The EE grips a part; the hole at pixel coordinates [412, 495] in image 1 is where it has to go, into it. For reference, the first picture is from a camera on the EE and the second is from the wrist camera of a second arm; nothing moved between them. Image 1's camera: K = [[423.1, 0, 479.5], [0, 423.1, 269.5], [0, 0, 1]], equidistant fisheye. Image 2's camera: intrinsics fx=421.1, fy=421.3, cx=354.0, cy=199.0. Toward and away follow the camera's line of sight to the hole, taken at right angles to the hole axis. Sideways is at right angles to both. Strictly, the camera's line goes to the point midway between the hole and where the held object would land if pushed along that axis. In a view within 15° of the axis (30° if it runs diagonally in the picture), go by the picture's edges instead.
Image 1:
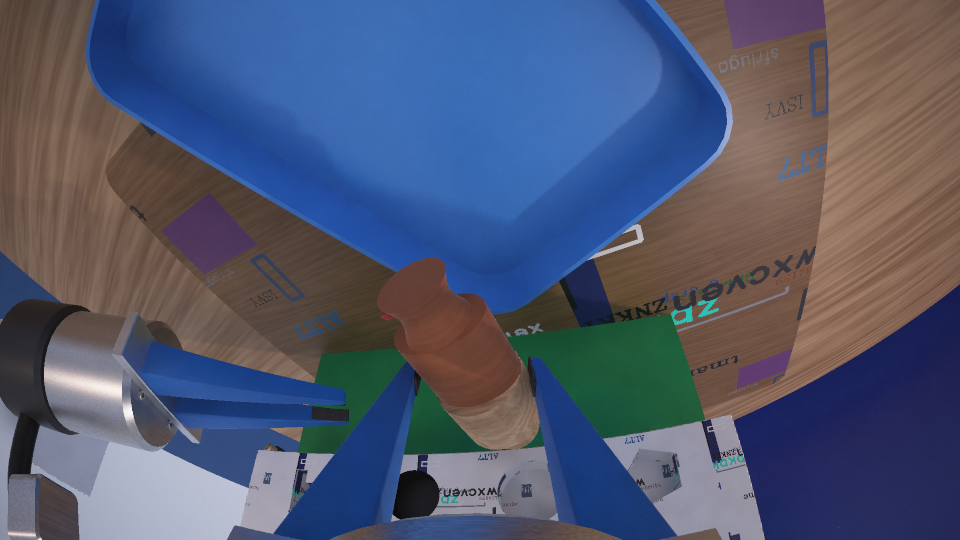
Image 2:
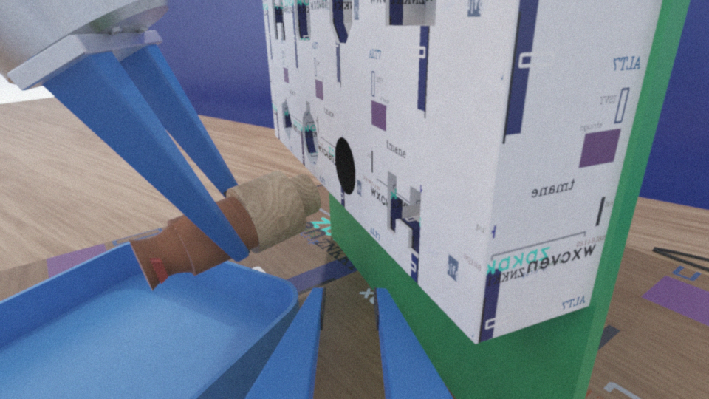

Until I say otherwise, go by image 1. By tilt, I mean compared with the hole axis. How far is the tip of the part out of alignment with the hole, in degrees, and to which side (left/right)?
8 degrees, right
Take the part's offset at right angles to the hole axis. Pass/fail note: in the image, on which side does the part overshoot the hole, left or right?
Right
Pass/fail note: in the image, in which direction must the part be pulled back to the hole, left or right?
Left
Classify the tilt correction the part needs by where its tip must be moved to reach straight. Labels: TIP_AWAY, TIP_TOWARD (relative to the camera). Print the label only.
TIP_AWAY
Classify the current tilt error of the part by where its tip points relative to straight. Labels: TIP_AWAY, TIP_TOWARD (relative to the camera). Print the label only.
TIP_TOWARD
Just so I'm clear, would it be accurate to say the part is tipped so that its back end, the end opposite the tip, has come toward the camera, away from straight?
No
